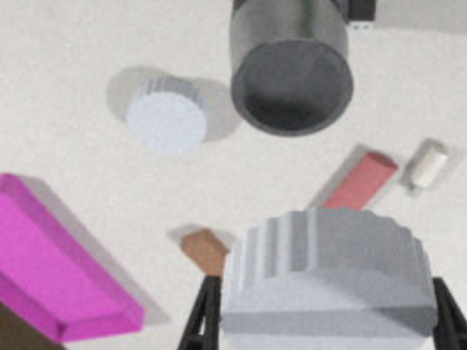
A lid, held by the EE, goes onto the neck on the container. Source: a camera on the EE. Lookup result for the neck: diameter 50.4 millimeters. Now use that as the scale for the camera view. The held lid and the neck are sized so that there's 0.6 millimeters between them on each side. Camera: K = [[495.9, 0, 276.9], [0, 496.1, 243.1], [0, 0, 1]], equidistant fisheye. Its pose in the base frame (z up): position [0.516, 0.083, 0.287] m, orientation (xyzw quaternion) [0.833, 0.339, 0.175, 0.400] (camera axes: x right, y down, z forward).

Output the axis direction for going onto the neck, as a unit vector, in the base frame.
[0.00, 0.00, -1.00]
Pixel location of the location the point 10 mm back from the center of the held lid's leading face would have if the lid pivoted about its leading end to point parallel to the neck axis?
x=329, y=306
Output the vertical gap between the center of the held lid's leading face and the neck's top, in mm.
91.2
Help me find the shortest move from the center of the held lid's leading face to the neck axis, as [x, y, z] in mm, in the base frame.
[-2.6, -5.5, 0.0]
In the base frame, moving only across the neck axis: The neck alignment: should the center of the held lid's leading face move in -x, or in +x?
-x
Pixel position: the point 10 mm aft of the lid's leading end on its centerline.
x=327, y=306
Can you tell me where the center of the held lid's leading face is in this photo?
x=326, y=275
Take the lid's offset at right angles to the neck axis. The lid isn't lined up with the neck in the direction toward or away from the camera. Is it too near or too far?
Too near
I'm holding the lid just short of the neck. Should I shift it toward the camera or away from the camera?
I should shift it away from the camera.
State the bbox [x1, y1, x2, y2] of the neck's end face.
[232, 40, 351, 137]
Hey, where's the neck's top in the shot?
x=292, y=91
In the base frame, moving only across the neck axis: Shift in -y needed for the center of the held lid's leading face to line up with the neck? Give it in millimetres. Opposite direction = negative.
5.5
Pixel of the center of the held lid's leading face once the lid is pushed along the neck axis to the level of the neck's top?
x=306, y=87
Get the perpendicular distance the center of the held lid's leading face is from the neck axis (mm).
6.1
